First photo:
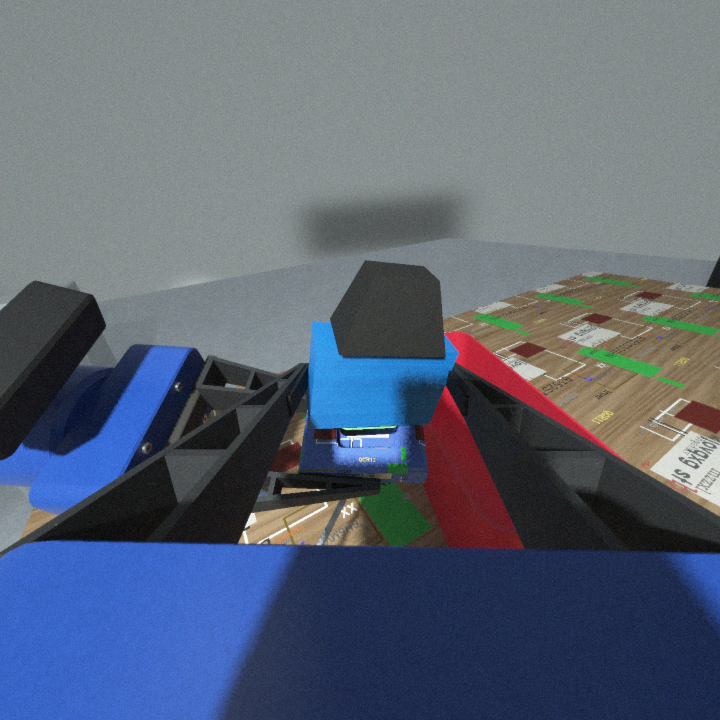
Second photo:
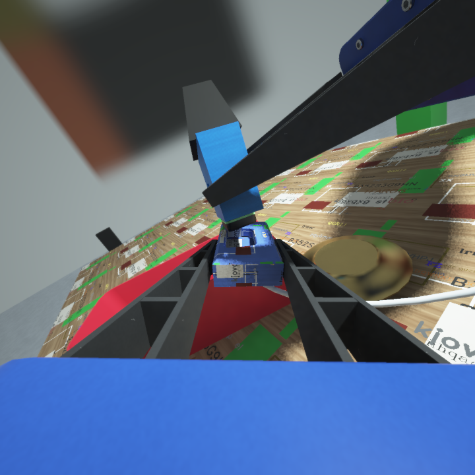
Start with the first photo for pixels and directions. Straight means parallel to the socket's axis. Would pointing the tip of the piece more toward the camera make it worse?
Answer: Yes
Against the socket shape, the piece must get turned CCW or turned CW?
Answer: CW
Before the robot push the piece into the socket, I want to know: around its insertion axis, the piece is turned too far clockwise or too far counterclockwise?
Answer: Too far counterclockwise
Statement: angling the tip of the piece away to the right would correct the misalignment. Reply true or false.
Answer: true
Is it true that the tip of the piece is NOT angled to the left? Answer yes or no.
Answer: no
